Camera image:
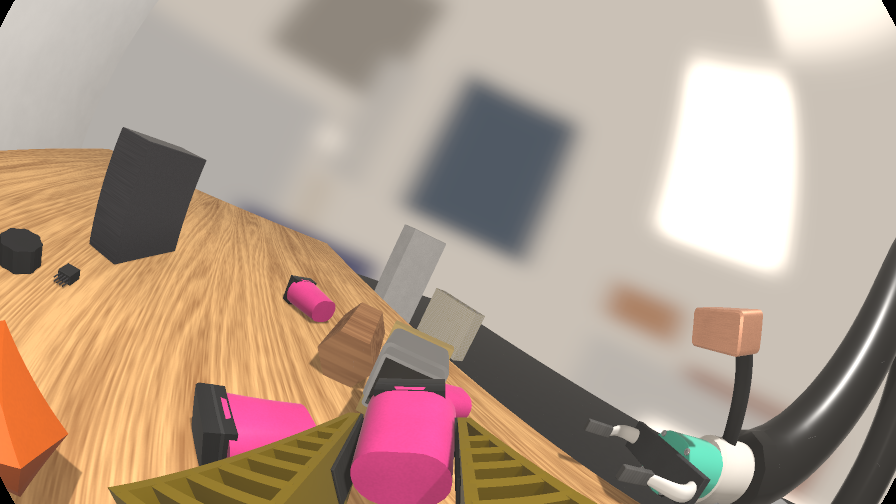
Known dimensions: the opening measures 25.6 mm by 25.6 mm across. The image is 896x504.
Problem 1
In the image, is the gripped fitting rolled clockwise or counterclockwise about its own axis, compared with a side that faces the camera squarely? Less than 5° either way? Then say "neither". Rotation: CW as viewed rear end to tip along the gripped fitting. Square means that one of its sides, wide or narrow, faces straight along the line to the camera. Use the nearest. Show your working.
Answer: Across its tip, its midline runs from (383, 405) to (443, 406)
Square to the camera, that would run from (383, 400) to (443, 410)
So it's rolled about 10° counterclockwise
Final answer: Counterclockwise

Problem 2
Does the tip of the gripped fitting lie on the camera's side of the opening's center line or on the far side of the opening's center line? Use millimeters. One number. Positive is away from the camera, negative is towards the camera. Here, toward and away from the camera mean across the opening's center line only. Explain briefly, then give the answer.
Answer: Tip at (413, 406), opening at (401, 393)
Gap along the axis ≈ 12.1 mm
Pushed straight in, it lands at (416, 393)
Its miss has a component of 3.8 px towards the camera
Scale that way ≈ 1.98 px/mm
Offset = 3.8 / 1.98 = 1.9 mm
Final answer: -1.9

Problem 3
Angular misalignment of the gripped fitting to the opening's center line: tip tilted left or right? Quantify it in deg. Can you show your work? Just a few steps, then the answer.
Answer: Tip at (413, 406)
30 mm back along its center line: (406, 448)
If it were straight, that would be at (403, 448)
The difference has a component of 2.4 px right
At about 3.22 px/mm, that's 2.4 / 3.22 = 0.7 mm
Its rear end leans asin(0.7 / 30) = 1° that way, so its tip points left
Final answer: Left, 1°

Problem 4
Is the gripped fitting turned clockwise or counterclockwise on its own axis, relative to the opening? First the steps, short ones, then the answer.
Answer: Across its tip, its midline runs from (383, 405) to (443, 406)
Matched to the opening, that would run from (385, 393) to (440, 417)
So it's rolled about 25° counterclockwise
Final answer: Counterclockwise

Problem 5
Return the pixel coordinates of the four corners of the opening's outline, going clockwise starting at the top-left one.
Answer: (385, 356), (440, 381), (416, 426), (364, 402)

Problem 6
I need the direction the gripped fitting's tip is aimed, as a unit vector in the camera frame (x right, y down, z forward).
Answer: [-0.03, 0.01, 1.00]

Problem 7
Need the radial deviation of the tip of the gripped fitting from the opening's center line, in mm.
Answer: 6.3 mm
